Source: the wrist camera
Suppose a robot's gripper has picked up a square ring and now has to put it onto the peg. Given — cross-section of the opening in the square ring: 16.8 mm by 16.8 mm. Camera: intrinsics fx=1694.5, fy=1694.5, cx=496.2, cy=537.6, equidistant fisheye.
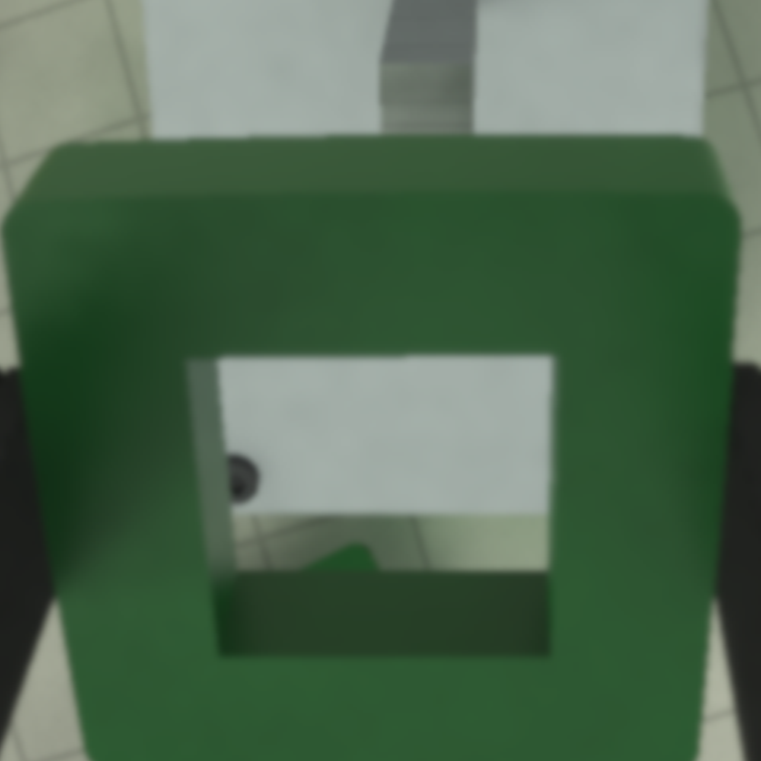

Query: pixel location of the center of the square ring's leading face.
(386, 433)
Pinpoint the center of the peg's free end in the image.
(426, 108)
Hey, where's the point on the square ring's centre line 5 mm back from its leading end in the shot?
(380, 483)
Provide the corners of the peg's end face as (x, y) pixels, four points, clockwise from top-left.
(378, 64), (472, 63), (473, 151), (381, 151)
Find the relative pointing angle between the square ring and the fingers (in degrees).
1°
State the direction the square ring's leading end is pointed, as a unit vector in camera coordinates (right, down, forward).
[0.00, -0.54, 0.84]
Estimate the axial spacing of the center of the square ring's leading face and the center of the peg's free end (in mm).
45 mm
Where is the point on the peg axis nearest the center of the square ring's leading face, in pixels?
(394, 396)
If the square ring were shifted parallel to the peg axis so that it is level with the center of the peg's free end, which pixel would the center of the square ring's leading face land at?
(420, 135)
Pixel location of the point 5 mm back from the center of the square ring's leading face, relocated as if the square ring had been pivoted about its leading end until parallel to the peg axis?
(380, 484)
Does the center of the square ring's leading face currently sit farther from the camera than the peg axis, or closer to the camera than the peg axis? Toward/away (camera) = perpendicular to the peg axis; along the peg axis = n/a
Farther
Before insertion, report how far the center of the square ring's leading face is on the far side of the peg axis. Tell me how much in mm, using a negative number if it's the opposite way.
2
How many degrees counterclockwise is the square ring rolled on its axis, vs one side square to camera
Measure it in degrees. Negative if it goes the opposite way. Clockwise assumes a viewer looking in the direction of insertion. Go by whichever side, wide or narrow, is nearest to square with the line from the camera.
7
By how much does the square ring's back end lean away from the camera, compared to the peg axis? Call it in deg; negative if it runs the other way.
-1
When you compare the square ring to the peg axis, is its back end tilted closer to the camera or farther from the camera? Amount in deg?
Closer, 1°
